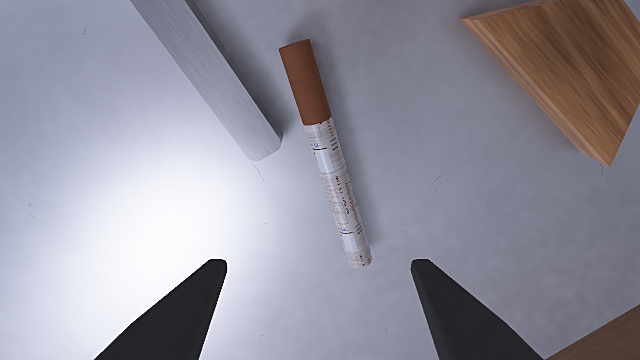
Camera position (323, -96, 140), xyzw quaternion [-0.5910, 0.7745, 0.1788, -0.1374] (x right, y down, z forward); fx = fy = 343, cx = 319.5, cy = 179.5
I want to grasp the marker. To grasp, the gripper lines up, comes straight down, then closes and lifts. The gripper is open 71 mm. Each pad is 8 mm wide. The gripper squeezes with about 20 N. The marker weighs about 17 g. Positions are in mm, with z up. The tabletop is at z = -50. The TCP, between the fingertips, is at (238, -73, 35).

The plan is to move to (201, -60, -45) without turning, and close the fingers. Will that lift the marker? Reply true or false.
true

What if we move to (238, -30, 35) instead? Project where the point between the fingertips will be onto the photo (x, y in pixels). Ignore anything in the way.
(217, 287)

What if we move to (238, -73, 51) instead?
(319, 295)
